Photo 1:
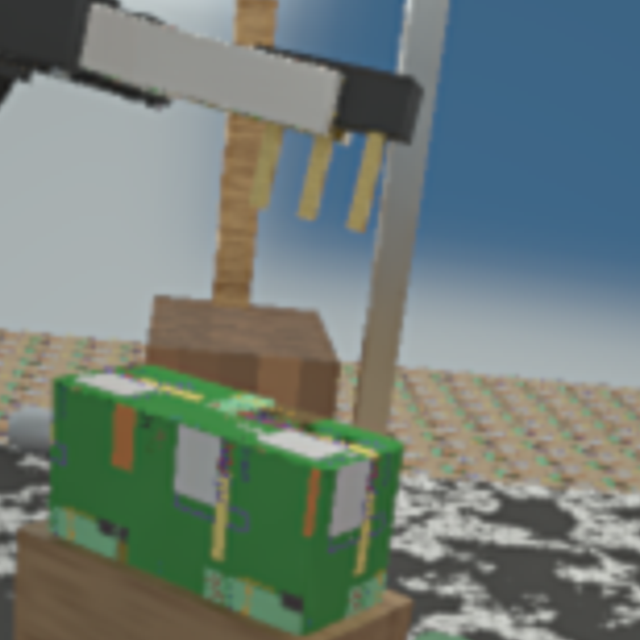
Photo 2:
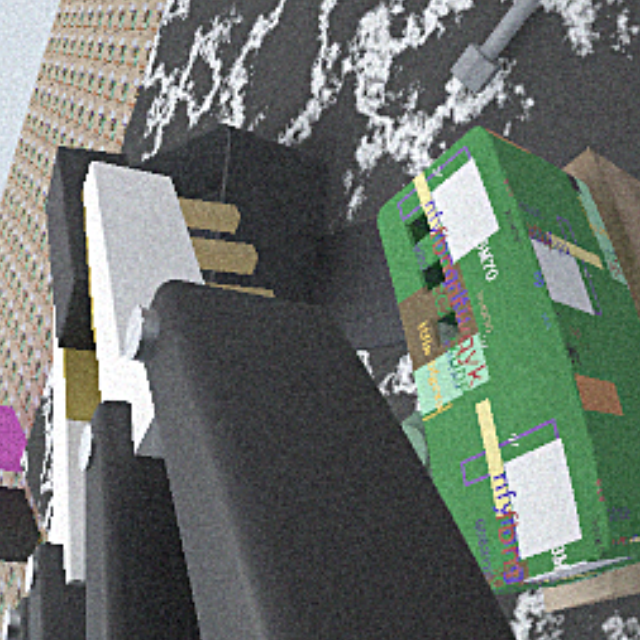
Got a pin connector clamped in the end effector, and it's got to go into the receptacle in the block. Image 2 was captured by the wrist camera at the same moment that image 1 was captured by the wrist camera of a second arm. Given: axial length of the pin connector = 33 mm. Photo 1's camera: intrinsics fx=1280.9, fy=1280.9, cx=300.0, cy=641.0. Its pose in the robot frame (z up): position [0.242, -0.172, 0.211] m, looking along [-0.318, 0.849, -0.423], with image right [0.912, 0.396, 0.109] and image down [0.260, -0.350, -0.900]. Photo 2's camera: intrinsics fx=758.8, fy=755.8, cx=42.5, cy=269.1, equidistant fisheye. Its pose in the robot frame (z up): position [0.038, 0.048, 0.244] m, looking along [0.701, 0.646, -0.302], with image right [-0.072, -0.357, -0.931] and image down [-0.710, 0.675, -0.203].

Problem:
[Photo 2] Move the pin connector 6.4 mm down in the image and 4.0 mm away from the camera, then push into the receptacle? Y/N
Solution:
No. That move goes the wrong way. Swing the pin connector's tail end 7 degrees up in the image and 9 degrees towards the camera, pivoting on its leading end. Twist it 20 degrees clockwise, as seen from its tail end. Shift the pin connector 6.4 mm up in the image and 4.0 mm away from the camera. Then guide it straight in.
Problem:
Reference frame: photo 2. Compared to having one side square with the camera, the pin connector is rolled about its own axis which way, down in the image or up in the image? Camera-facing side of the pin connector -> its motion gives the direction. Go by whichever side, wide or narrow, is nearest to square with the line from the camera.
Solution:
Down
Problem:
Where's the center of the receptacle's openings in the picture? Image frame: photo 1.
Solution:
x=306, y=426
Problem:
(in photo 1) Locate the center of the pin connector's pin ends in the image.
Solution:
x=306, y=218
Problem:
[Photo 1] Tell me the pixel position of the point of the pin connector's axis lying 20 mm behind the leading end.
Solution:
x=326, y=128
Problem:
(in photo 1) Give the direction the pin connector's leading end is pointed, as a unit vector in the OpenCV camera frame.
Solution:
[-0.23, 0.94, 0.26]
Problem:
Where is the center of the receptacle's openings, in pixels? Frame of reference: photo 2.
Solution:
x=431, y=274
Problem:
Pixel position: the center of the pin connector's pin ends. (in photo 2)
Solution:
x=252, y=259
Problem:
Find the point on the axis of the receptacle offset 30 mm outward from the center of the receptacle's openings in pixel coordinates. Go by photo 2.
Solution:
x=325, y=242
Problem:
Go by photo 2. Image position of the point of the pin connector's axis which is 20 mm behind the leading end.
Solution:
x=138, y=246
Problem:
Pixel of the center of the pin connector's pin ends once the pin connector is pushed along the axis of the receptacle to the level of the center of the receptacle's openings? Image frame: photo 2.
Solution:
x=436, y=308
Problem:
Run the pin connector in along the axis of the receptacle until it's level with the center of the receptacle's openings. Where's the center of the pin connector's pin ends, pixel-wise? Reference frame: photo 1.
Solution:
x=285, y=418
